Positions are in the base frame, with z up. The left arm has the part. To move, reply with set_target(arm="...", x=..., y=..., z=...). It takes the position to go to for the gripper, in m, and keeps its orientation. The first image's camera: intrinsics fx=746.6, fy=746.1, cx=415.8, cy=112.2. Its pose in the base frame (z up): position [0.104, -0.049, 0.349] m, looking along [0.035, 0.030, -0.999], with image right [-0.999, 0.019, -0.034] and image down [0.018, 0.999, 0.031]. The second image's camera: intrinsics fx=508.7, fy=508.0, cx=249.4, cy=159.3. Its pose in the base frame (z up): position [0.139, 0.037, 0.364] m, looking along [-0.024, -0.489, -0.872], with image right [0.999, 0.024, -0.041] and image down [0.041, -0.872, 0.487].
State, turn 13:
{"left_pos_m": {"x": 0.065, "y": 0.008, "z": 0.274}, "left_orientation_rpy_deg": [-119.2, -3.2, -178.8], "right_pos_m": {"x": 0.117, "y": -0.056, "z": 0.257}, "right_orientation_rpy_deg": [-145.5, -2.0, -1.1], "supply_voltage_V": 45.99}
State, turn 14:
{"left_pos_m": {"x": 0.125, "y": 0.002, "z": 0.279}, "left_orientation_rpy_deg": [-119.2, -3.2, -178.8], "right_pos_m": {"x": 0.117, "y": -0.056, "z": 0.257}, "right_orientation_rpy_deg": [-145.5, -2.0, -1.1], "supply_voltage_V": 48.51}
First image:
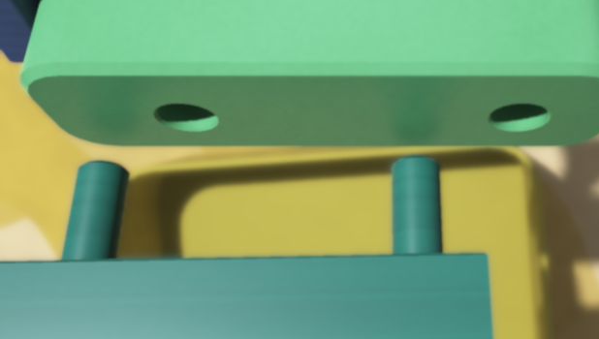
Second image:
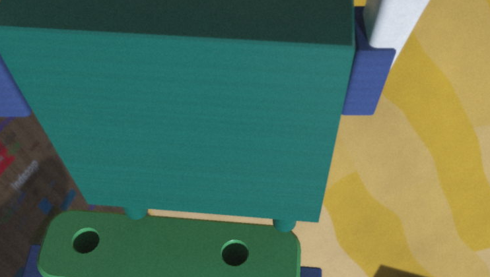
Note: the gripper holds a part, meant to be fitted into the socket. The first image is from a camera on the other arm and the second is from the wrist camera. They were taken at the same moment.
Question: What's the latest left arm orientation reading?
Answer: [-119.2, -3.2, -178.8]
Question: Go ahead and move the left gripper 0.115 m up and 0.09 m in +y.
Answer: set_target(arm="left", x=0.125, y=0.092, z=0.394)
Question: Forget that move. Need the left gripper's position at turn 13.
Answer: {"x": 0.065, "y": 0.008, "z": 0.274}
